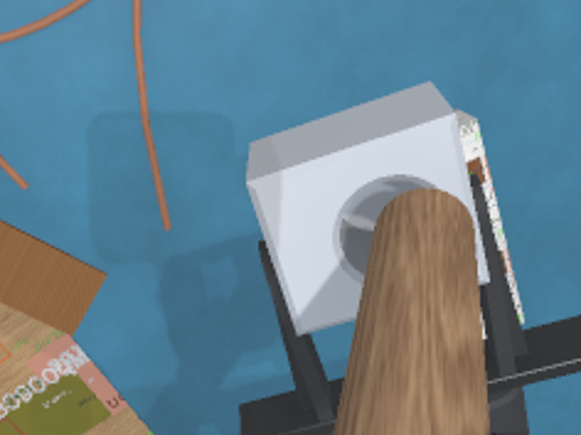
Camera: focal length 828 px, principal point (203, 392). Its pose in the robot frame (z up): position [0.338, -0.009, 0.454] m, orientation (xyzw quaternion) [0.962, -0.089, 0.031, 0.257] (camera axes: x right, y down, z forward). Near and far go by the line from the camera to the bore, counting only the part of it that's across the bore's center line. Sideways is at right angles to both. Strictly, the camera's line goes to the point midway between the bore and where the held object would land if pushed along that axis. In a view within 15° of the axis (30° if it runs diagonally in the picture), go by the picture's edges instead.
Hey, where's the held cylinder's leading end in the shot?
(423, 235)
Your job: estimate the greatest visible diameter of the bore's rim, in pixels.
110
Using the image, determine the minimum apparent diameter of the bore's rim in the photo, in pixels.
98
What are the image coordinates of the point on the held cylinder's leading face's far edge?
(438, 278)
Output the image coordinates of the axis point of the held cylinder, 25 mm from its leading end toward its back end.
(420, 275)
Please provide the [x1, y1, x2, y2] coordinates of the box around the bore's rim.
[340, 182, 448, 283]
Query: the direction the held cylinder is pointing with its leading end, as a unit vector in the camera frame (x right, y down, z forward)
[0.24, -0.52, 0.82]
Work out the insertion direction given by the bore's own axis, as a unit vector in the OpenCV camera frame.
[0.08, -0.52, 0.85]
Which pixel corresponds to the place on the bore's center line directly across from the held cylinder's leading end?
(396, 241)
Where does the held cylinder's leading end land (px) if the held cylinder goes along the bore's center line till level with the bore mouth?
(420, 229)
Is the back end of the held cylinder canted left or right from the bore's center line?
left
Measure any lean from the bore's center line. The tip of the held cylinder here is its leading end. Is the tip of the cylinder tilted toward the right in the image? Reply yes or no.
yes
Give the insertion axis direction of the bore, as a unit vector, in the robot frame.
[0.19, 0.00, -0.98]
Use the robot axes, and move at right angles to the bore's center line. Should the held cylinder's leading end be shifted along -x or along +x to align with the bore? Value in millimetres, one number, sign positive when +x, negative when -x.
-7
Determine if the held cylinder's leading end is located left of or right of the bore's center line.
right
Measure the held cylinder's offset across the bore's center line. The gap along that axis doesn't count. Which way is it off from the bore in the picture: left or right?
Right
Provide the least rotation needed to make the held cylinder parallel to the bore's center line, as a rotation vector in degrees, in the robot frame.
[0, 9, 0]
